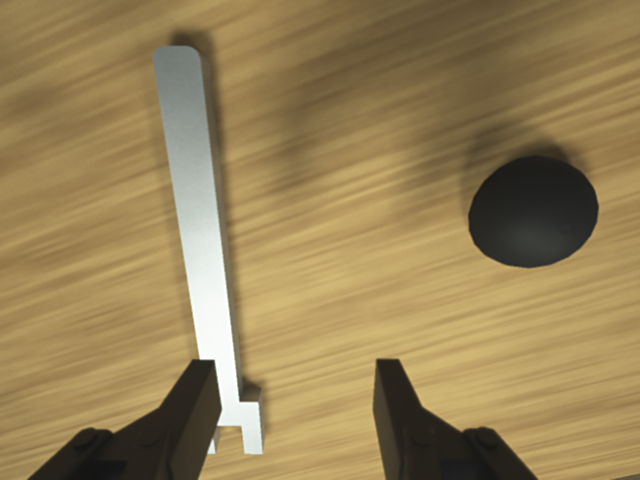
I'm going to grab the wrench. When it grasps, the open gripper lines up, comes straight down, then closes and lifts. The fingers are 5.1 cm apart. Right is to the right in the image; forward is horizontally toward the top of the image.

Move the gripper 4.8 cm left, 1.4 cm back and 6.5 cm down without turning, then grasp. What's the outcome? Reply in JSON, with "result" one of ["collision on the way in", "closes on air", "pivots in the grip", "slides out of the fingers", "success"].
{"result": "success"}

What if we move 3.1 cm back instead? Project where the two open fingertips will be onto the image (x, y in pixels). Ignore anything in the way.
(228, 452) and (368, 452)
